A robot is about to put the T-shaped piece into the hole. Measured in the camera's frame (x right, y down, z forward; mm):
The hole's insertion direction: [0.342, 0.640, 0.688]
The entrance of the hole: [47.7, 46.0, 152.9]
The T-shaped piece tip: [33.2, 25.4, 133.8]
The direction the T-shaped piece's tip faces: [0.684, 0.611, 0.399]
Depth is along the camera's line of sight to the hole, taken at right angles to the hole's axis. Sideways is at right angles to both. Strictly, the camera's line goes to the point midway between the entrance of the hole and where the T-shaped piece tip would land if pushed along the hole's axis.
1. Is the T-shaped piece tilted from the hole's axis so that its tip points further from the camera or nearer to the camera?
nearer
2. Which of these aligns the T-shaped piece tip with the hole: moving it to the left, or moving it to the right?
right
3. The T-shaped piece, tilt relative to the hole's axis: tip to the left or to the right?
right
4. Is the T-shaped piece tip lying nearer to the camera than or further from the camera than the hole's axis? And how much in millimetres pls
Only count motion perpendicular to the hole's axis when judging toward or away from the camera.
further, 2.5 mm
